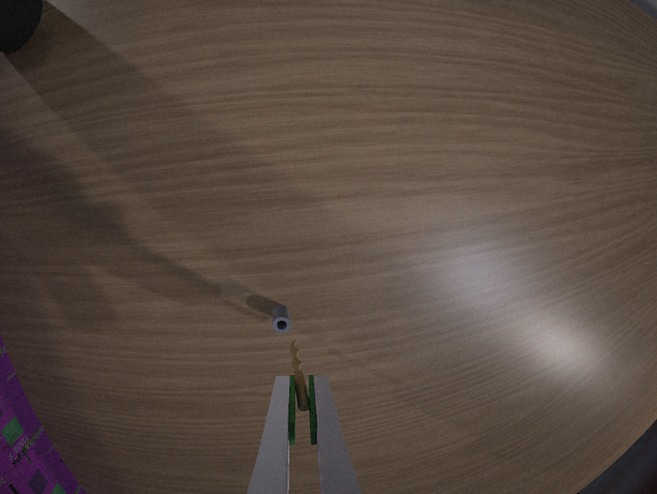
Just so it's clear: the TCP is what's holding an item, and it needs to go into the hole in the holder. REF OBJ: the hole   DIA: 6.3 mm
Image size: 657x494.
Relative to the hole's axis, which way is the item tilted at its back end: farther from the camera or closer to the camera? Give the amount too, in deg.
0 degrees
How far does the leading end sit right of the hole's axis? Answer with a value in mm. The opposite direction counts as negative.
6
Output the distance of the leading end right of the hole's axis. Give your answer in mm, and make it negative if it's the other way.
6
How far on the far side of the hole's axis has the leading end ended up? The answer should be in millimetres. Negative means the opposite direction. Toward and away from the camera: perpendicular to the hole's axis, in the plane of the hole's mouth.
13
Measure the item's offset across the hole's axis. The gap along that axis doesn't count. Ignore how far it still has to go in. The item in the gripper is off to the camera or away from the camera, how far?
Away from the camera, 13 mm.
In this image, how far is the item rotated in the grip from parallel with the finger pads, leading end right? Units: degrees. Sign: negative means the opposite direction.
-5
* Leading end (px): (293, 342)
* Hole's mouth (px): (281, 325)
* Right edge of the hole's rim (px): (286, 324)
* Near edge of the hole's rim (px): (281, 320)
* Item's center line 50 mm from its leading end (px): (301, 389)
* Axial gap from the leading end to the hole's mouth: 0 mm
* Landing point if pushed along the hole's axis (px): (293, 342)
